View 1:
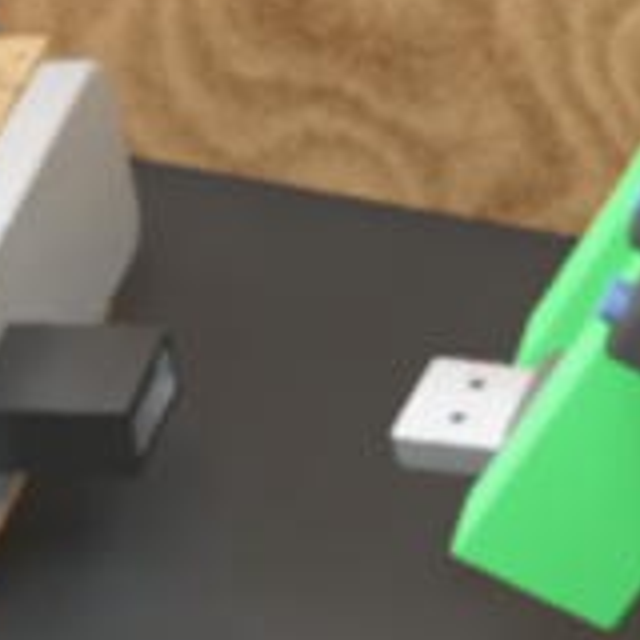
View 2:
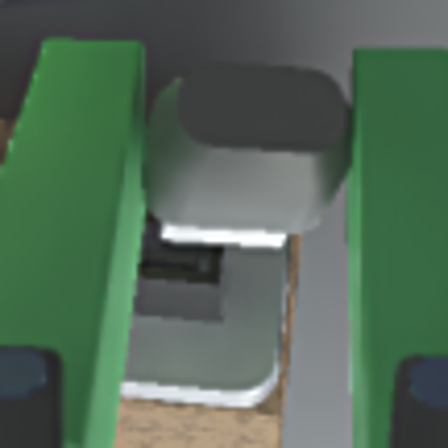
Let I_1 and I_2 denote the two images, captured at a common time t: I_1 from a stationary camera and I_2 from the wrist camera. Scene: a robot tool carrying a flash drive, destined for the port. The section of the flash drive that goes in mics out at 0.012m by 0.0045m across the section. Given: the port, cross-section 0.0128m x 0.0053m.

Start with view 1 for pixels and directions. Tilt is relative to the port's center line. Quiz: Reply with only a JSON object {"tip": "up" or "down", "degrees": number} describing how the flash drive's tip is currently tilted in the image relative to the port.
{"tip": "up", "degrees": 5}
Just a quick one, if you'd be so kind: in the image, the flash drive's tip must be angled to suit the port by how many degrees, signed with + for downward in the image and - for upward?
+5°
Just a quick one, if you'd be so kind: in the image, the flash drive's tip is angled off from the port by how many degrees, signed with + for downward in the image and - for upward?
-5°
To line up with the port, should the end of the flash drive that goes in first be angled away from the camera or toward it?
toward
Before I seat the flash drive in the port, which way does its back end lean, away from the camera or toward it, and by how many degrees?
Toward the camera, by 6 degrees.
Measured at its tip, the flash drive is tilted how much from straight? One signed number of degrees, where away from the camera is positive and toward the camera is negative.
+6°
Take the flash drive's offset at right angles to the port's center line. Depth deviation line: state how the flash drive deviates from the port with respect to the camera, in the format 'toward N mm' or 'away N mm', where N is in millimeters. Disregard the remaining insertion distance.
toward 11.1 mm
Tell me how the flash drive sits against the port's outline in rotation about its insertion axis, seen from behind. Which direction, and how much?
Counterclockwise, 5 degrees
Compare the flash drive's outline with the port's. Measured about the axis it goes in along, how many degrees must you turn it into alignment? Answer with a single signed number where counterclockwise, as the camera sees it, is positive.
-5 degrees
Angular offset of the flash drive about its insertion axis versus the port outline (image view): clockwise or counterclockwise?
counterclockwise
